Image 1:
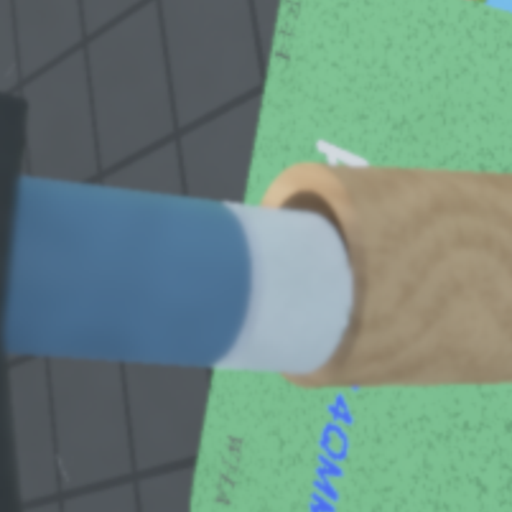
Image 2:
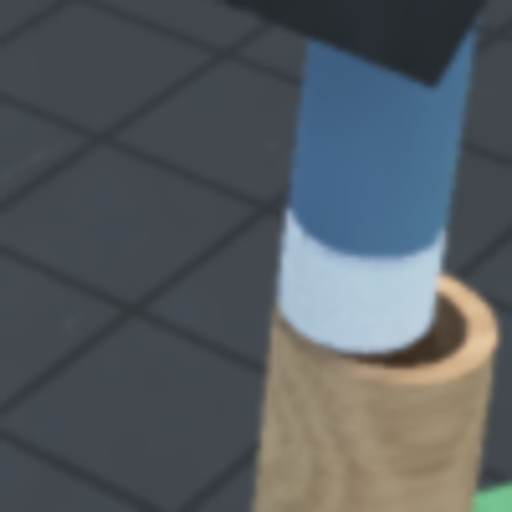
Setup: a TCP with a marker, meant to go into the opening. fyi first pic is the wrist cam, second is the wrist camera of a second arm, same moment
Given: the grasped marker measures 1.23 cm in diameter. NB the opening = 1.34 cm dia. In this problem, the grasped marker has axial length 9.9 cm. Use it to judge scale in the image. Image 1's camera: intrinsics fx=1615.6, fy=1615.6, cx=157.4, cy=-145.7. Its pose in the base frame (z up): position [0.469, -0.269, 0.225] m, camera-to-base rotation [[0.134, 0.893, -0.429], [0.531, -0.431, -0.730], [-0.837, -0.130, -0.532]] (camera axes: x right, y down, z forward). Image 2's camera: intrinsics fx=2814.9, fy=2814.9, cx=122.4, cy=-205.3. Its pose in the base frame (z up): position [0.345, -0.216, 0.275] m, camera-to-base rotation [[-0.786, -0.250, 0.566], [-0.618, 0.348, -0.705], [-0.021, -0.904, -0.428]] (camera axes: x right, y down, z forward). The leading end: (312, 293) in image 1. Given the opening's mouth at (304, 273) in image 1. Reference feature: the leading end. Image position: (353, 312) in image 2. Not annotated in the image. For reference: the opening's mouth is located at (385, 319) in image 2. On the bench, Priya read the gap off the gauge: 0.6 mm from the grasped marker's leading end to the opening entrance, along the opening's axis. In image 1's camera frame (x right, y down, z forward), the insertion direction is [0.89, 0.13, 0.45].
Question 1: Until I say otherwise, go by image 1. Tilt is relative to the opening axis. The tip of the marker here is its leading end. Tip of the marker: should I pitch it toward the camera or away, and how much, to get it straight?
Toward, 3°
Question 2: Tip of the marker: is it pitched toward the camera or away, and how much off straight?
Away, 3°
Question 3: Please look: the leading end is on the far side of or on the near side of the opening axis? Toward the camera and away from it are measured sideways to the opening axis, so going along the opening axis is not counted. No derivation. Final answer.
near side
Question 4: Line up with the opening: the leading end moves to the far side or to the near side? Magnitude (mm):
2.1 mm to the far side
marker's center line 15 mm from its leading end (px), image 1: (150, 277)
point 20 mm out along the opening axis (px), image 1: (80, 269)
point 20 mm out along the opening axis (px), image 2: (412, 98)
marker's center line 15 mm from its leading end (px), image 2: (375, 156)
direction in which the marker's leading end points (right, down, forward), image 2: [-0.07, 0.88, 0.47]
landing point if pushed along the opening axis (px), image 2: (353, 318)
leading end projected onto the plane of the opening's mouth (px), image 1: (318, 293)
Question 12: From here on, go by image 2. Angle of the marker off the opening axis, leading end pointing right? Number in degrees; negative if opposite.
-1
